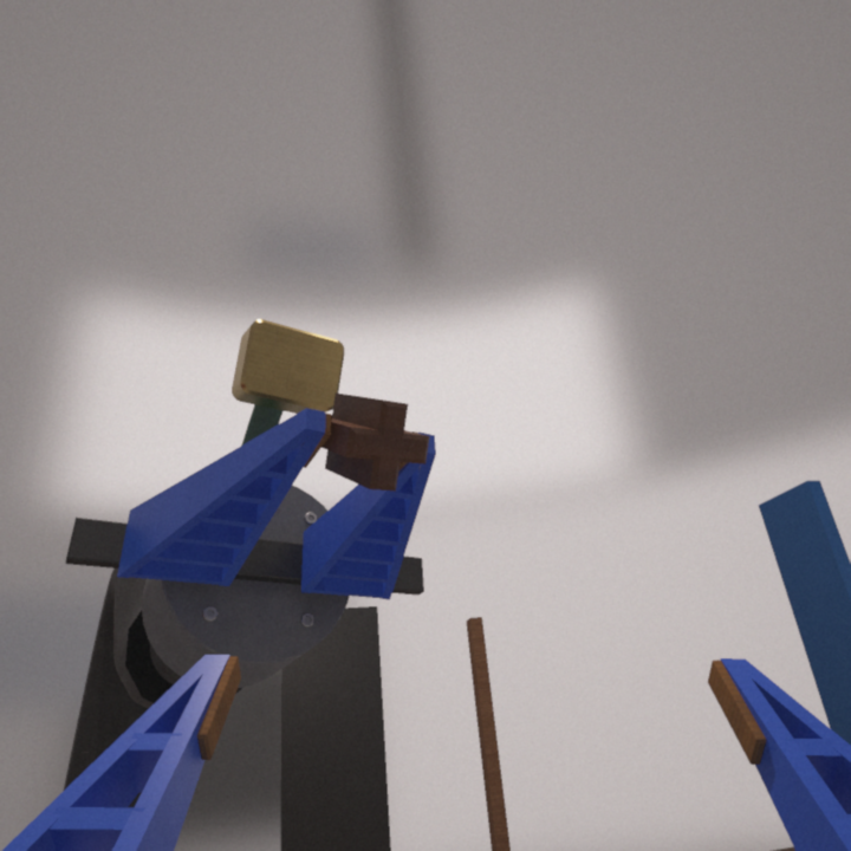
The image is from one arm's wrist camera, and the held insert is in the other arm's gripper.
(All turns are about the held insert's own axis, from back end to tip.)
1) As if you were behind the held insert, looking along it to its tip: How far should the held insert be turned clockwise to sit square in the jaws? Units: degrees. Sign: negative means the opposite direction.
-5
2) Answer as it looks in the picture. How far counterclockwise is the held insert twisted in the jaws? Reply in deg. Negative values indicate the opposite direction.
+5
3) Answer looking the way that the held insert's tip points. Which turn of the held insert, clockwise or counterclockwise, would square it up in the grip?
Counterclockwise
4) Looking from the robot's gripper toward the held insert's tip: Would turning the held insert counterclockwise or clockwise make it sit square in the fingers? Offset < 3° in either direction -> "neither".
Counterclockwise
